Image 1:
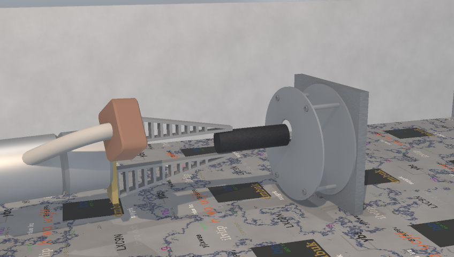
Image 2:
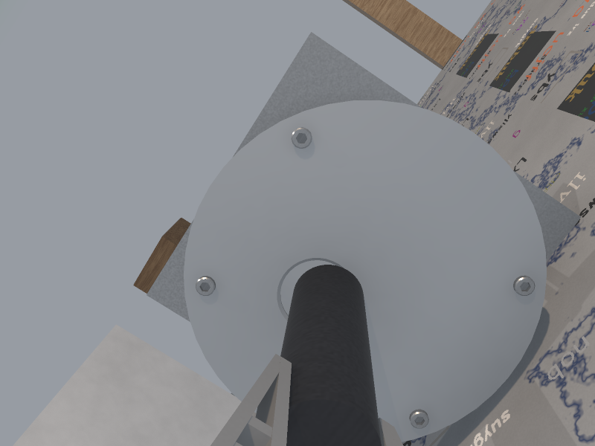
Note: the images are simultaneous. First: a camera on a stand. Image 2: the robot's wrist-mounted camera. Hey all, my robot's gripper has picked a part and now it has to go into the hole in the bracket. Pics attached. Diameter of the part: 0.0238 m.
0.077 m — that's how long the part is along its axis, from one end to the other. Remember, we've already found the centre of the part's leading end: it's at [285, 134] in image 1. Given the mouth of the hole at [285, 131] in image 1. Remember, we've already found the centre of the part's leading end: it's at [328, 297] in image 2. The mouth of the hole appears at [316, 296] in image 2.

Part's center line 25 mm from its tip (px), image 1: [263, 137]
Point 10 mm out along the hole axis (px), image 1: [277, 132]
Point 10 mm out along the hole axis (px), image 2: [316, 306]
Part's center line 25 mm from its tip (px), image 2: [326, 331]
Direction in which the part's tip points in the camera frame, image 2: [0.07, -0.27, 0.96]
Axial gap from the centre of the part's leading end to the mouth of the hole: 2 mm
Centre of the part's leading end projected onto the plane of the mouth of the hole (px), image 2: [327, 295]
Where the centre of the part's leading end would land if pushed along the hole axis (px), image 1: [286, 134]
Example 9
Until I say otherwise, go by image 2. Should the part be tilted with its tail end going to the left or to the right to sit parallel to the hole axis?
Right
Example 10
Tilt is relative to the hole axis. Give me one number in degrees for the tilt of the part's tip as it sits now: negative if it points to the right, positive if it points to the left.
-3°
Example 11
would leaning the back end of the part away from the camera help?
no
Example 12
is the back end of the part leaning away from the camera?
yes
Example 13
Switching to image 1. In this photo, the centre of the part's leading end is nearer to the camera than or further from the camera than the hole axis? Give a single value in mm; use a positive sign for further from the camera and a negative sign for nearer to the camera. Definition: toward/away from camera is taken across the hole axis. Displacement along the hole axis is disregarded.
-1
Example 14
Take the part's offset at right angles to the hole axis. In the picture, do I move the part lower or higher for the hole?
Move it higher in the picture.
